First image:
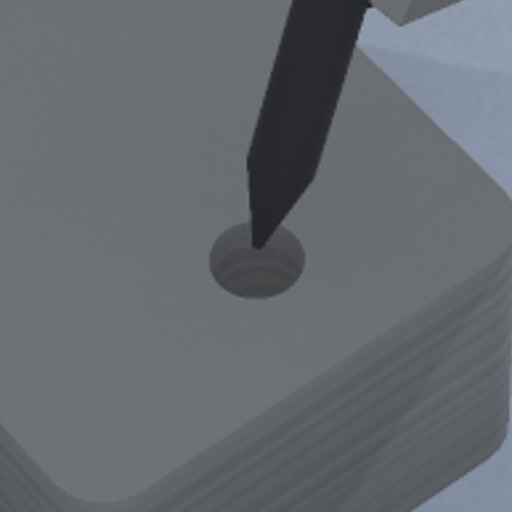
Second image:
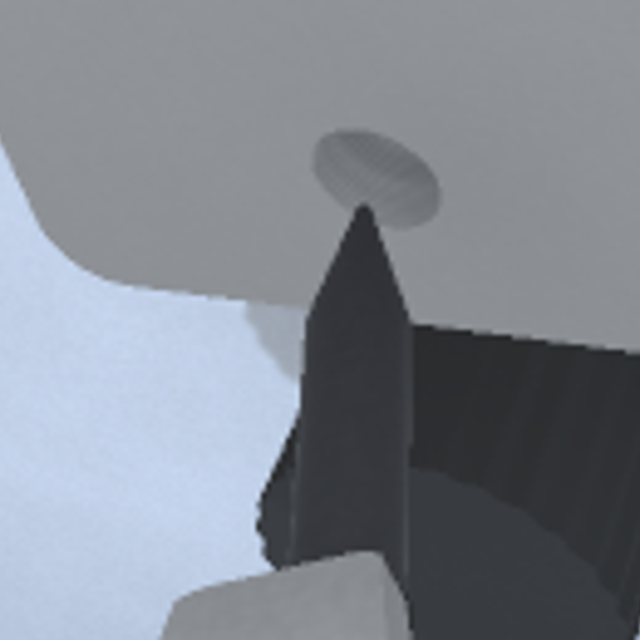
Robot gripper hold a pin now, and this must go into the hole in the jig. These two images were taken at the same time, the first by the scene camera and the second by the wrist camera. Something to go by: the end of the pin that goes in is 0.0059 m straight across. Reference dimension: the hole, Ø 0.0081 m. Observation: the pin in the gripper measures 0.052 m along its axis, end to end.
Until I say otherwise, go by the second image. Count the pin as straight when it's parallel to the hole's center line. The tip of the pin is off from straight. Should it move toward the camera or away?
toward
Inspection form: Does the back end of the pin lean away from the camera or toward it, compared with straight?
The back end leans 12° toward the camera.
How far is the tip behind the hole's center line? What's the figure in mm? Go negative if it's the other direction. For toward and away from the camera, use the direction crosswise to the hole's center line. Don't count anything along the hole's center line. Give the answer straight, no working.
0.1
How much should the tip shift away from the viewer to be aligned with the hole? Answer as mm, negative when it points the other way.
-0.1
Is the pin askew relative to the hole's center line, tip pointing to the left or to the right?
Left
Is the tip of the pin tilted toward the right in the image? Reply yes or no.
no
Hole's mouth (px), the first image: (256, 259)
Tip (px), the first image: (257, 245)
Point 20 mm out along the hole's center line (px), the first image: (248, 112)
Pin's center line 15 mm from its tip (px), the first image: (298, 107)
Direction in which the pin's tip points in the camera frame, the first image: [-0.23, 0.70, 0.68]
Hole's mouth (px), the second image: (376, 179)
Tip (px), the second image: (363, 209)
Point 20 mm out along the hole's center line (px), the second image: (241, 472)
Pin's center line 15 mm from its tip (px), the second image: (354, 420)
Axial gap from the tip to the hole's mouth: 2.1 mm
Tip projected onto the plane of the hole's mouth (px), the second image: (376, 181)
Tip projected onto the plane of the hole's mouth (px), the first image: (258, 260)
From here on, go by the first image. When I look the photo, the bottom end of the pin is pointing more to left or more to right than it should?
left
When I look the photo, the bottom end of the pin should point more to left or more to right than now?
right
